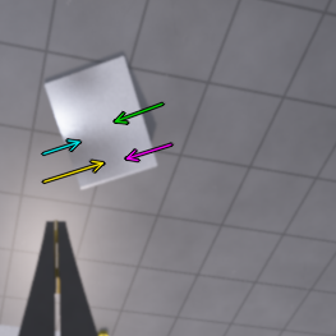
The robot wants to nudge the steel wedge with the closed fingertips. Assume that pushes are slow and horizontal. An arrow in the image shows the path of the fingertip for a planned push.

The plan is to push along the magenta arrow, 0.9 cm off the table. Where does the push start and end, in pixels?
From (171, 144) to (127, 158)

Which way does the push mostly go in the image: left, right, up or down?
left

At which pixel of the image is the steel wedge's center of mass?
(104, 135)

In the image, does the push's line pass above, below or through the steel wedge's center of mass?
Below it

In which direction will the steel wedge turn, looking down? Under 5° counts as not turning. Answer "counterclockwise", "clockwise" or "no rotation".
clockwise
